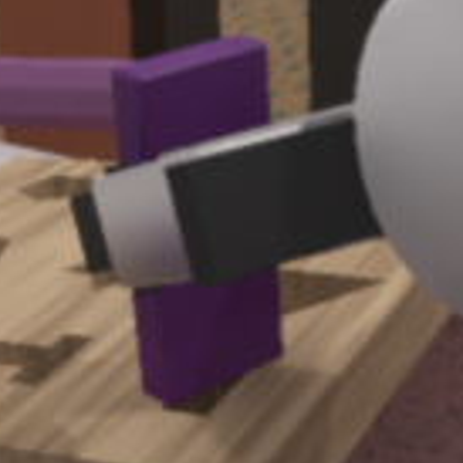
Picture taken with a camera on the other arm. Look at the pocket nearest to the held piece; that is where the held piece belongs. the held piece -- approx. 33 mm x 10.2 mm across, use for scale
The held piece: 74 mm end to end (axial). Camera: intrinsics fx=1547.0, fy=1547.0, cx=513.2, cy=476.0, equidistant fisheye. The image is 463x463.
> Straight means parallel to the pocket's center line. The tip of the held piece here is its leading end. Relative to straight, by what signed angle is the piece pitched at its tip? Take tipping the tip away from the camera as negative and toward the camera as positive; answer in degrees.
-3°
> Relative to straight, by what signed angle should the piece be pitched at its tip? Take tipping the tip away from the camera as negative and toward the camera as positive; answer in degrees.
+3°
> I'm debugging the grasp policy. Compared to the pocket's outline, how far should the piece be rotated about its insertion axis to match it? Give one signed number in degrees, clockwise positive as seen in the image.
-29°
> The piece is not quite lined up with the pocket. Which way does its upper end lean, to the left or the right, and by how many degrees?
To the left, 2°
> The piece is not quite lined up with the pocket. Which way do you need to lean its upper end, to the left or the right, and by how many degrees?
To the right, 2°
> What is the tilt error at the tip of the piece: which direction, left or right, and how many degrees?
Right, 2°
